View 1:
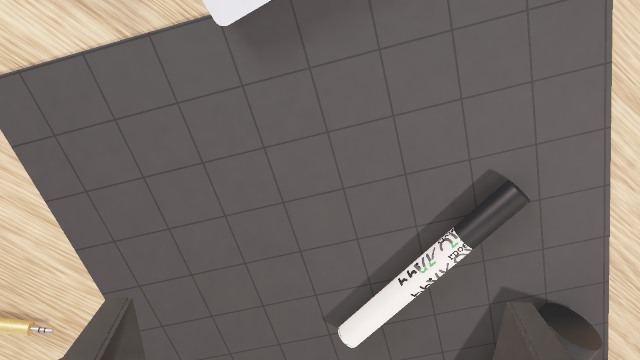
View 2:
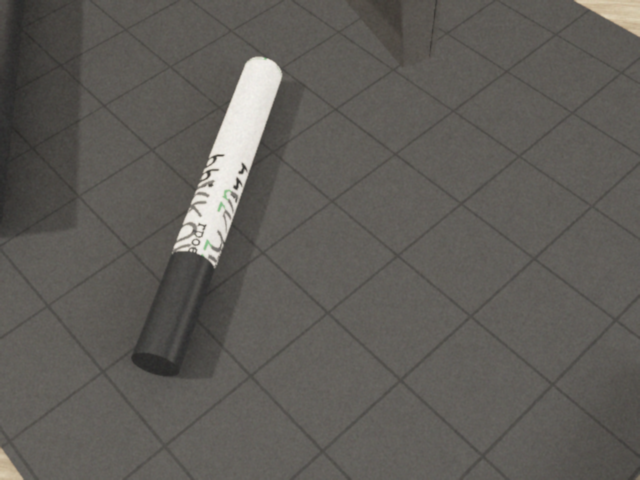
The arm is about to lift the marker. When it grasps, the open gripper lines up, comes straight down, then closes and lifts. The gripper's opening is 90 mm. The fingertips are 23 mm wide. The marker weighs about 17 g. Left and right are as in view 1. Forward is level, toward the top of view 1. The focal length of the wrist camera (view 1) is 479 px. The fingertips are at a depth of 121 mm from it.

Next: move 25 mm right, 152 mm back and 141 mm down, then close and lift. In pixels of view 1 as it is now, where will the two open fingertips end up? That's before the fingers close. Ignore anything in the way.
[291, 344] and [427, 345]

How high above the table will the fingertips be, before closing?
5 mm

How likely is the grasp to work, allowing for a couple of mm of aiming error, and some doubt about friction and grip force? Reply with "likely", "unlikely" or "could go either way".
unlikely

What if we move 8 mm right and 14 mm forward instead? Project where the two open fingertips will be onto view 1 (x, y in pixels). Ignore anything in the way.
[164, 289] and [542, 293]

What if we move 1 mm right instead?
[144, 332] and [501, 336]

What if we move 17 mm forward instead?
[127, 278] and [510, 282]
